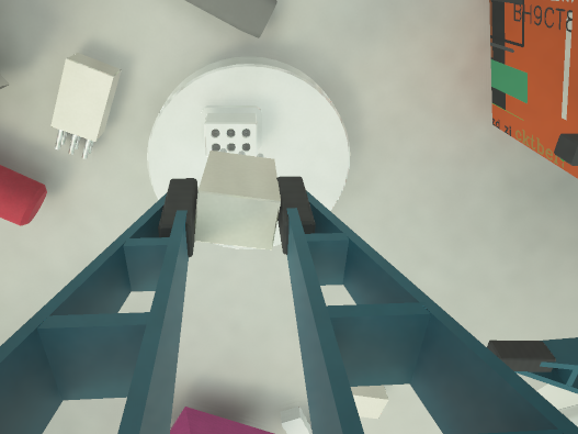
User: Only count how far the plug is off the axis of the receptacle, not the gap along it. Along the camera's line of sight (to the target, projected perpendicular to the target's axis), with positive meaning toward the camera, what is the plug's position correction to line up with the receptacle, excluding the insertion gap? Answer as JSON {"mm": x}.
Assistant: {"mm": -3.9}
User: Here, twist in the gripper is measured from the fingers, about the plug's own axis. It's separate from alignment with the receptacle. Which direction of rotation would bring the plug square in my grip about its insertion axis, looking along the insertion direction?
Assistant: Counterclockwise
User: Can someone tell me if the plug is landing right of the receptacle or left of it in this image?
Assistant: It's landing right of it.
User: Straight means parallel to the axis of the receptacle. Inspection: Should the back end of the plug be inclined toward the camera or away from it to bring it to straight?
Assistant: The back end should be inclined 5° away from the camera.
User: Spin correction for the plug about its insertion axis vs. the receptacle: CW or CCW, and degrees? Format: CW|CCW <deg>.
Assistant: CCW 8
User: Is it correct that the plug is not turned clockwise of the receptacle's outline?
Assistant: No
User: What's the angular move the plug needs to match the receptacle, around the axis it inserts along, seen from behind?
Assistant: 8 degrees counterclockwise
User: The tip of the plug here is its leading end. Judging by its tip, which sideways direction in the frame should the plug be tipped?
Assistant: Left
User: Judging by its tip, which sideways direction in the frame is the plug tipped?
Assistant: Right
